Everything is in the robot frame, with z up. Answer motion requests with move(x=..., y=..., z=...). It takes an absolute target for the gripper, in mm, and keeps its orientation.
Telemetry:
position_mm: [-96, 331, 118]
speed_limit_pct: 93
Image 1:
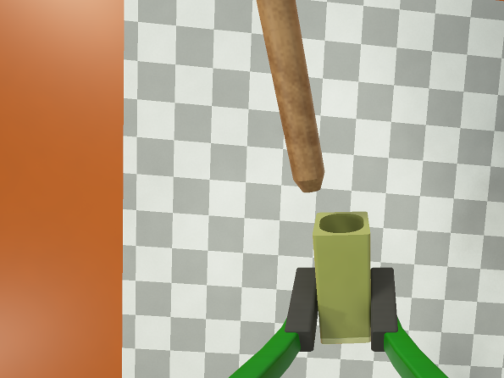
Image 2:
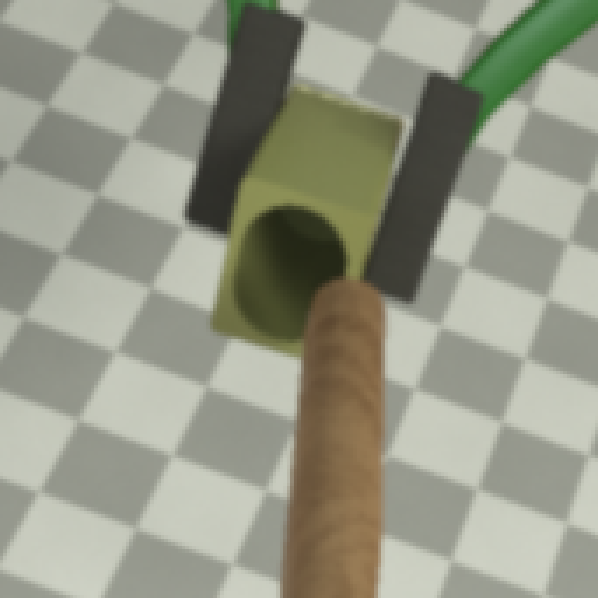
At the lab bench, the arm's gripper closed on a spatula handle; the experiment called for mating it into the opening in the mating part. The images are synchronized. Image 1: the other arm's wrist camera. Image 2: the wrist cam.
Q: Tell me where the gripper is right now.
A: [-96, 331, 118]
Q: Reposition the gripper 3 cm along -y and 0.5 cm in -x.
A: move(x=-101, y=301, z=118)
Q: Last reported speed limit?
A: 93%
